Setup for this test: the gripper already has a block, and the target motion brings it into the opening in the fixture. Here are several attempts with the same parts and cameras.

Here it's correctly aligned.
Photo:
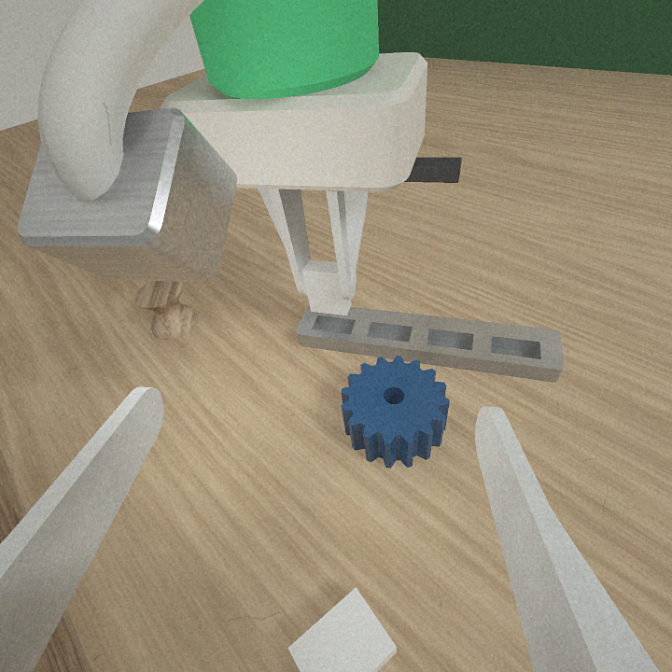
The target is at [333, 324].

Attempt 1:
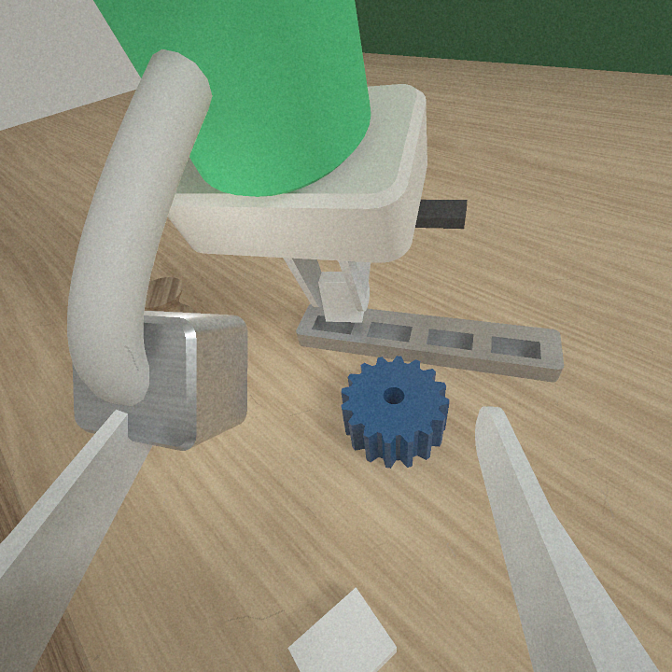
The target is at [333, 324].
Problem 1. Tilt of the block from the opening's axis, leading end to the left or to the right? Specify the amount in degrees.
Right, 1°
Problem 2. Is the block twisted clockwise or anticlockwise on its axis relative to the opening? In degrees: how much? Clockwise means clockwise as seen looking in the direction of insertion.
Anticlockwise, 7°
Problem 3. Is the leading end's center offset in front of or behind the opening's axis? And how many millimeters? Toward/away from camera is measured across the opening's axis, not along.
0 mm
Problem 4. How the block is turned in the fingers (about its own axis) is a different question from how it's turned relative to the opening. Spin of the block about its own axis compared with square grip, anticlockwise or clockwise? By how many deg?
Anticlockwise, 7°
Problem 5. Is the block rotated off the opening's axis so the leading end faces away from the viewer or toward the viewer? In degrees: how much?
0°

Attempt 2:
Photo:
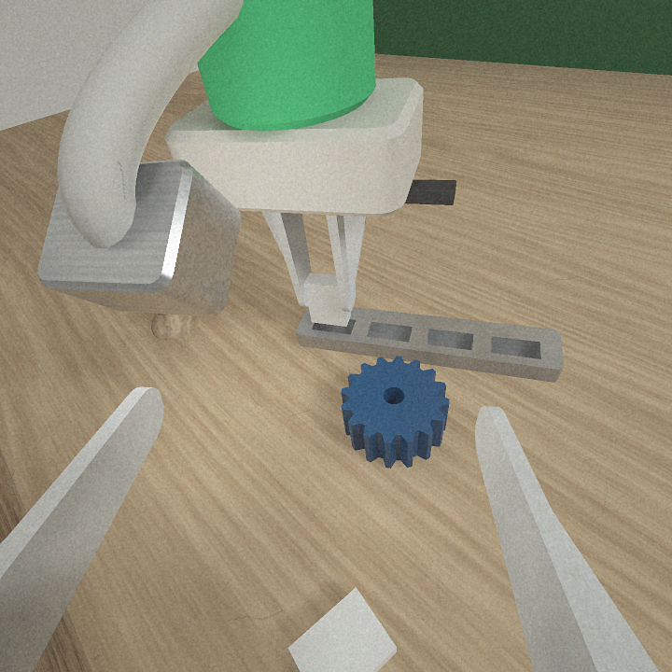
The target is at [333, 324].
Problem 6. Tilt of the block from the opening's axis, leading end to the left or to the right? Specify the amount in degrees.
0°
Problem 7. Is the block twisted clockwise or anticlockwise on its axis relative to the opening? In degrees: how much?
0°
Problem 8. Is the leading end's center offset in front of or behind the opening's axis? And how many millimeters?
0 mm
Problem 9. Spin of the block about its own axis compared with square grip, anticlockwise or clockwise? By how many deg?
0°
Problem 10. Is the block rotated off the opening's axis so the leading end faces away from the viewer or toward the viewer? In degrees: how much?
0°

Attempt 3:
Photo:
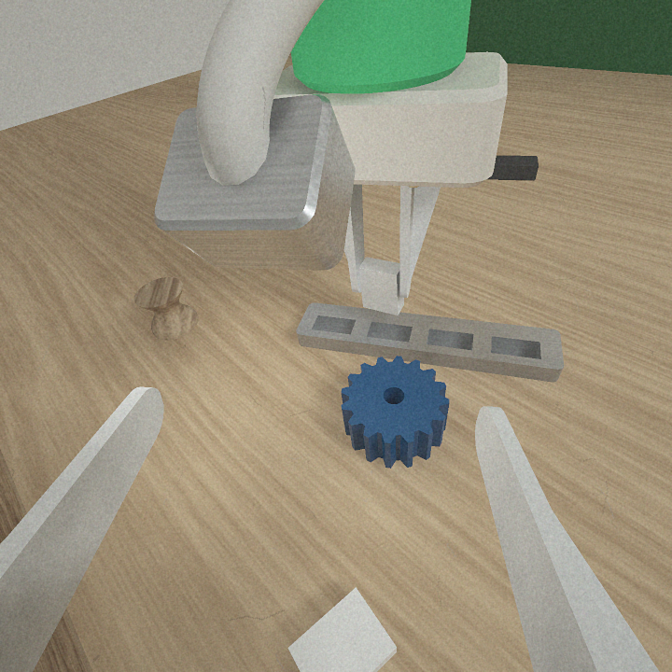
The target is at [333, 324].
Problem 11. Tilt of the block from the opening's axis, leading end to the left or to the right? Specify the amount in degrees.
Right, 2°
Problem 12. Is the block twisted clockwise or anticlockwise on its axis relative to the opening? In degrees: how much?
Clockwise, 11°
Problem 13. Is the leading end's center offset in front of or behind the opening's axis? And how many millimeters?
Behind, 1 mm
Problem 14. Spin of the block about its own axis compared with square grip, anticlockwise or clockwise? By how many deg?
Clockwise, 11°
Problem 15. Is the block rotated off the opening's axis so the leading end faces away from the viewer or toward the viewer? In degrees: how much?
Away, 2°

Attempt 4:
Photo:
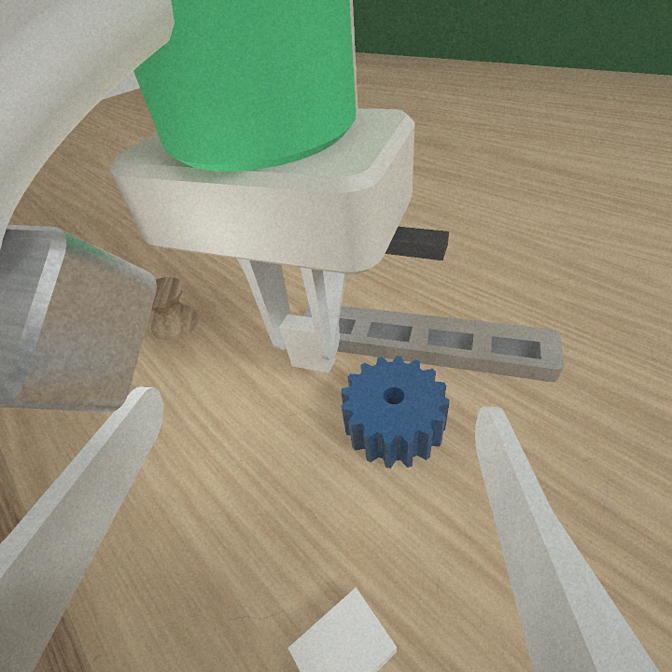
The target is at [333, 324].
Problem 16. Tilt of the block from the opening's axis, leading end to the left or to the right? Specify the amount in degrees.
Right, 2°
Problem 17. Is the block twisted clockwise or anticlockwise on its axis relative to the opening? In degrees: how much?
Clockwise, 4°
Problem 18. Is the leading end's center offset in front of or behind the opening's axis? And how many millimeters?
In front, 29 mm
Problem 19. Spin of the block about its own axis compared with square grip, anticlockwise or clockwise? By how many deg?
0°
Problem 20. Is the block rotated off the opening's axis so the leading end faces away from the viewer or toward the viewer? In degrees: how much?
Toward, 1°

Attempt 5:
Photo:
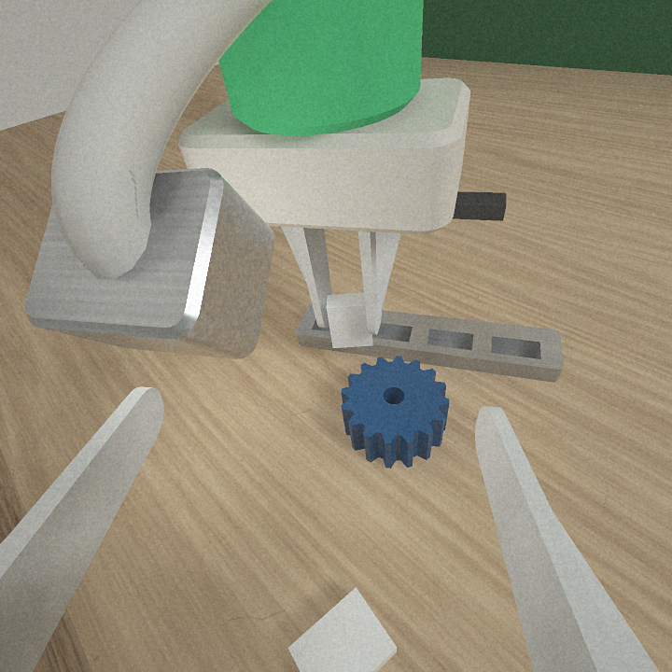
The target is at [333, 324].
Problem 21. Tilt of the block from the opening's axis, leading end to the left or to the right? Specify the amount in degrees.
0°
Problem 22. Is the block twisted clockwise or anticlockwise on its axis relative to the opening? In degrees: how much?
Anticlockwise, 16°
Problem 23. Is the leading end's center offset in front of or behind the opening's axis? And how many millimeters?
In front, 22 mm
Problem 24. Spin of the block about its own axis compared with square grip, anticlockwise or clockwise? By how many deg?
Anticlockwise, 16°
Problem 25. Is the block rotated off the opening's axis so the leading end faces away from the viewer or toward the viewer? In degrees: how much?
0°

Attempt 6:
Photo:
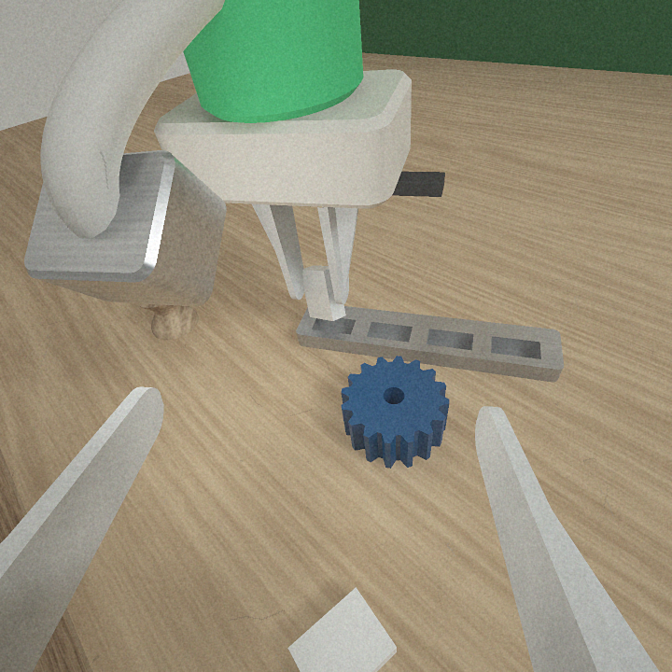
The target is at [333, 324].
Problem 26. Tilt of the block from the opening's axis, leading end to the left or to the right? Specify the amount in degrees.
Right, 2°
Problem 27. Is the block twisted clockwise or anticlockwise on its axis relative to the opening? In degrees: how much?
Clockwise, 28°
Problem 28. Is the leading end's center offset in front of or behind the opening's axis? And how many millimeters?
In front, 1 mm
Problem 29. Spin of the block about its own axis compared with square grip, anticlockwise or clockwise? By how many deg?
Clockwise, 30°
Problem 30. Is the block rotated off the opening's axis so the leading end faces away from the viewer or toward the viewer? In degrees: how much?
Toward, 25°

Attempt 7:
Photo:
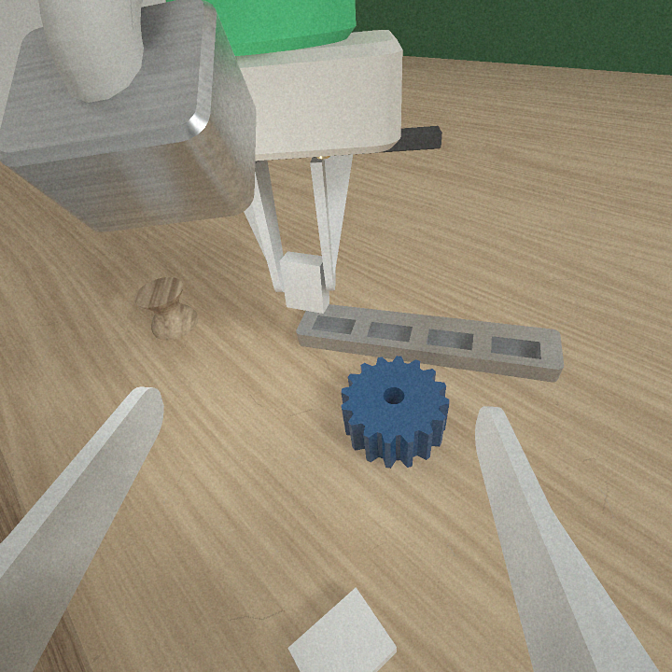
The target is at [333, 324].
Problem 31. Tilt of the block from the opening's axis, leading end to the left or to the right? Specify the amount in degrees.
Left, 4°
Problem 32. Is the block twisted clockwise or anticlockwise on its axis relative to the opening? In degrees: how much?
Clockwise, 2°
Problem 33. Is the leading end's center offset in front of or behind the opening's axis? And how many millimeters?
In front, 6 mm
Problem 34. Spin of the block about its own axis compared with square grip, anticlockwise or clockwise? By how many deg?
Clockwise, 15°
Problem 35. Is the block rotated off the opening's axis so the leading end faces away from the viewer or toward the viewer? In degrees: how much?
Toward, 4°
